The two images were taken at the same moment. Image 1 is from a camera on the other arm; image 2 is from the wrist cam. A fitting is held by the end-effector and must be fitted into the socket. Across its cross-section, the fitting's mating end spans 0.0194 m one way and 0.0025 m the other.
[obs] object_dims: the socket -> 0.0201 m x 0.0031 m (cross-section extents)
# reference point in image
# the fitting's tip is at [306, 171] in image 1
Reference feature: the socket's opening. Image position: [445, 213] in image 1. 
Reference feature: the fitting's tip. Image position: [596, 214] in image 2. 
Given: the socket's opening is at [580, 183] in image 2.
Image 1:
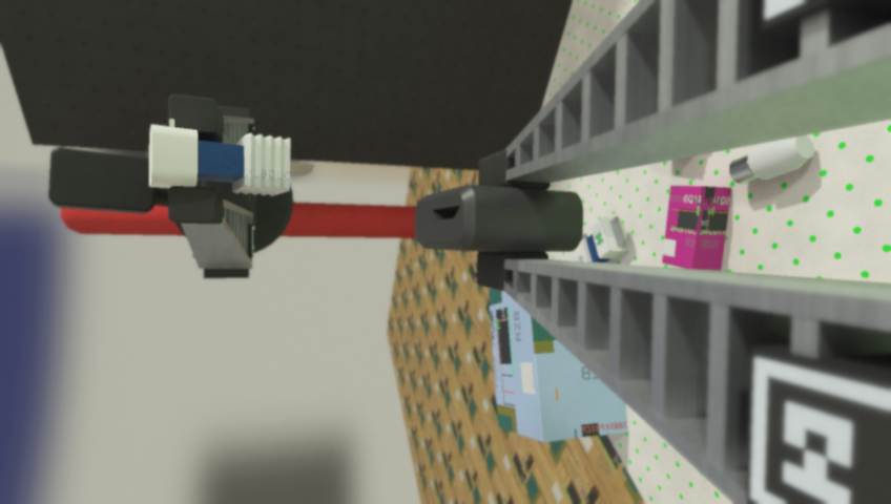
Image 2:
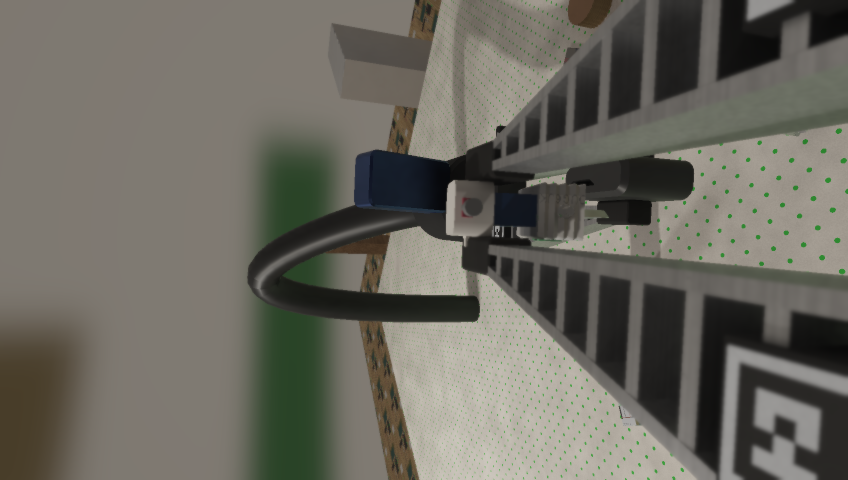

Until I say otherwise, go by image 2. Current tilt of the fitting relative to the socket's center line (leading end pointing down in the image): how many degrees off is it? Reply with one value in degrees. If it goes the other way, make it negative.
-1

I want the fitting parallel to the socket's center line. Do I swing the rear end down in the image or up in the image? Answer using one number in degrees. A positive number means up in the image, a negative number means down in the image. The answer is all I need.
1

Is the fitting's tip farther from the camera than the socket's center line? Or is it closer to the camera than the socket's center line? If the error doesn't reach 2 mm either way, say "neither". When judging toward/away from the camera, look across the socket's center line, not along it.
Closer

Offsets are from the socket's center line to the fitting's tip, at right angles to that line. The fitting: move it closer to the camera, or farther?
Farther

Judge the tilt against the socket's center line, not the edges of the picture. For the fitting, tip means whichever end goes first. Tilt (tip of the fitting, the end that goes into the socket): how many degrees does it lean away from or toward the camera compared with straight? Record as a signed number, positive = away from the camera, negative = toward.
-11°

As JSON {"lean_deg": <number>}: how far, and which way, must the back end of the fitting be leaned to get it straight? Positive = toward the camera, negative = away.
{"lean_deg": 11}
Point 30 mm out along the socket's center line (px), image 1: [330, 209]
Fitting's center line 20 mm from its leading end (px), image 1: [245, 165]
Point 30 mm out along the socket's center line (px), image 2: [519, 179]
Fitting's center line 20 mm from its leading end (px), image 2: [534, 212]
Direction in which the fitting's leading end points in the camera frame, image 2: [1.00, 0.04, 0.07]
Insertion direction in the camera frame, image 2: [0.96, 0.03, 0.26]
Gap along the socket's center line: 30.6 mm
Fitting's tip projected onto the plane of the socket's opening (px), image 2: [675, 218]
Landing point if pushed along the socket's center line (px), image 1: [392, 176]

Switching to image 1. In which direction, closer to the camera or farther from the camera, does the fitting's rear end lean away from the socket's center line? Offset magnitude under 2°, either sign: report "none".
Closer

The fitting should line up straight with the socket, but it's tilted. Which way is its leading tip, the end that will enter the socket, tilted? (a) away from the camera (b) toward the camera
a
